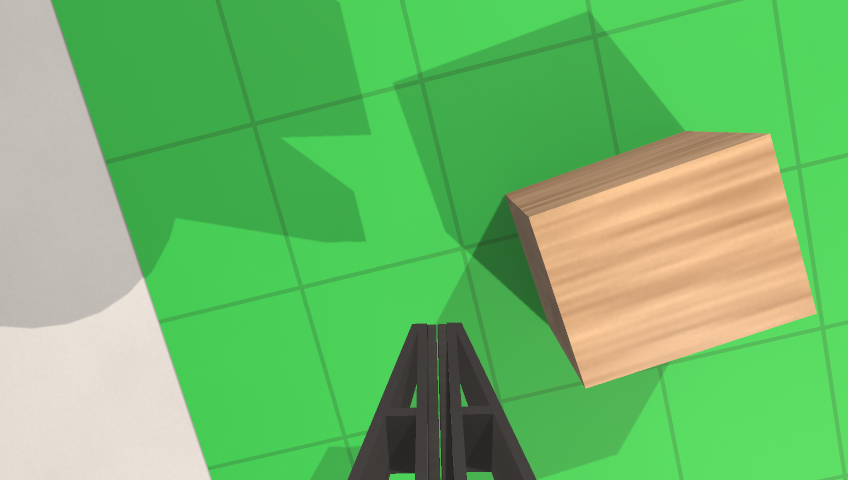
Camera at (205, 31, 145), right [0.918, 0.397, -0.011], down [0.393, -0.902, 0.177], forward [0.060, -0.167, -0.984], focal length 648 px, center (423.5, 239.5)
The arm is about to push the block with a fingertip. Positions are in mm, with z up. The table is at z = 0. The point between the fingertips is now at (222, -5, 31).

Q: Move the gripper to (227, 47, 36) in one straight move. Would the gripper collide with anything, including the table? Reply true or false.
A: true

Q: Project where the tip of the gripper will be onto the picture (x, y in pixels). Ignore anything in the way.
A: (590, 88)

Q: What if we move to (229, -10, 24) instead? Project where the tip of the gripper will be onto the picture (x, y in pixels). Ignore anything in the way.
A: (460, 368)

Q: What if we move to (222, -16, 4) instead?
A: (417, 345)

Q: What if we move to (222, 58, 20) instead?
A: (575, 22)
